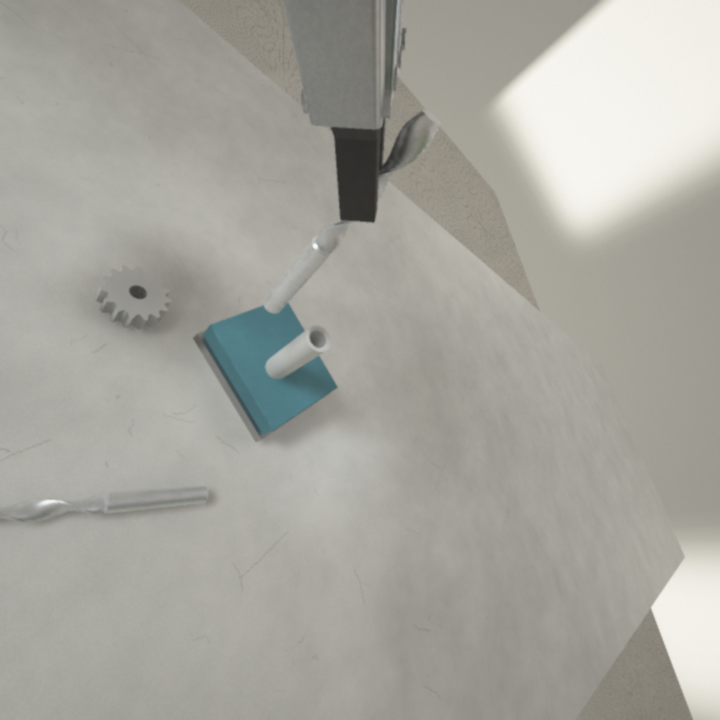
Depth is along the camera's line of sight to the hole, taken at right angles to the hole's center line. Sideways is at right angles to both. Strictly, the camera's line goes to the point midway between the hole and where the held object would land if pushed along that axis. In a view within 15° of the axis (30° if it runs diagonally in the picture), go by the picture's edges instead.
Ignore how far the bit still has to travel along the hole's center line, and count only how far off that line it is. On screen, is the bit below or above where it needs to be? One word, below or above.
above
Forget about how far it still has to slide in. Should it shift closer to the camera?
No
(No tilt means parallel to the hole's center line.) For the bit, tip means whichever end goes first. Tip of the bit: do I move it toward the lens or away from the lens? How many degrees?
Away from the lens, 8°
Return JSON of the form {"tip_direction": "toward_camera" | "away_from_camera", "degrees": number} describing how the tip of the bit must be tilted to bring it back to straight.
{"tip_direction": "away_from_camera", "degrees": 8}
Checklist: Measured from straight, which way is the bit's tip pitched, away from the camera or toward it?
The tip is pitched 8° toward the camera.
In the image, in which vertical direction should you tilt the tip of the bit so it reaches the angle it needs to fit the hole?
Up
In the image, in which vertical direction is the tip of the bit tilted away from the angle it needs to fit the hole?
Down
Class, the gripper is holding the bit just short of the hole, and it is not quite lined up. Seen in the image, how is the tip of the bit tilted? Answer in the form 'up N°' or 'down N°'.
down 3°
